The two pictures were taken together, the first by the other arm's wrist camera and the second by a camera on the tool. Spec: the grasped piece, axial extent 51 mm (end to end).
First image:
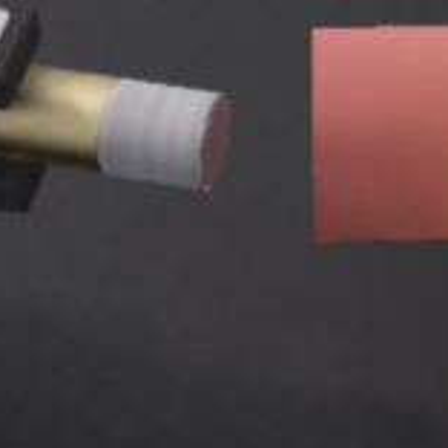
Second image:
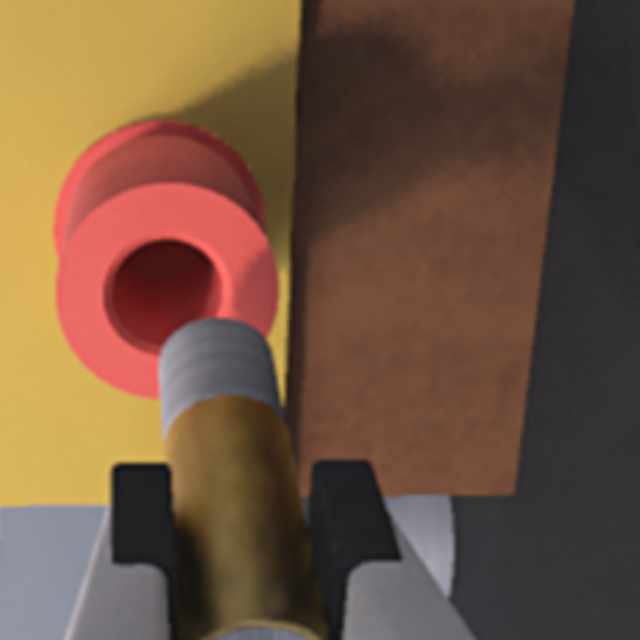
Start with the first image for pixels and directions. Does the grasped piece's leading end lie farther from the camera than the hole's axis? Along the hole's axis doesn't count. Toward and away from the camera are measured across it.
yes
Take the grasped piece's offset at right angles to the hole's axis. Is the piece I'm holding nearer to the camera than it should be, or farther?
It's farther than it should be.
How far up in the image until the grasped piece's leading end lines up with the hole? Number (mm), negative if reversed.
1
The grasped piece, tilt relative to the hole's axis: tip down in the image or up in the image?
down
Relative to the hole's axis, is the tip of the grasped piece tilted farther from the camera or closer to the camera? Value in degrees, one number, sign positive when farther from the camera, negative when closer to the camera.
-12
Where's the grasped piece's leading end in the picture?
(216, 143)
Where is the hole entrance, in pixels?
(313, 134)
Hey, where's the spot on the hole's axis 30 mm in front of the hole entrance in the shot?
(103, 137)
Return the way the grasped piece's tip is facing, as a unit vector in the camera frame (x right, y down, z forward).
[0.97, 0.13, -0.20]
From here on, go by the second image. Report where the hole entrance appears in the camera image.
(167, 295)
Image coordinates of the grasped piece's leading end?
(215, 364)
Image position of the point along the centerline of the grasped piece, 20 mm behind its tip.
(229, 467)
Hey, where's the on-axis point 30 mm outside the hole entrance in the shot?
(176, 373)
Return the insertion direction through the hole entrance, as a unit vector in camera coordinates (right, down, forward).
[0.01, -0.40, 0.92]
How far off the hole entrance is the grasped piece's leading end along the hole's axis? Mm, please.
14 mm
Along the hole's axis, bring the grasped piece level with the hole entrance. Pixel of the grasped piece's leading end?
(208, 327)
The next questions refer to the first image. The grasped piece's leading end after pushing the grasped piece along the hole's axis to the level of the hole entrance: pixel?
(314, 141)
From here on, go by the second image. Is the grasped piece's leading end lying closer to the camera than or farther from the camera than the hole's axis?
farther
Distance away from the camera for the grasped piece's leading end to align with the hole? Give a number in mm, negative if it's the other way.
-5
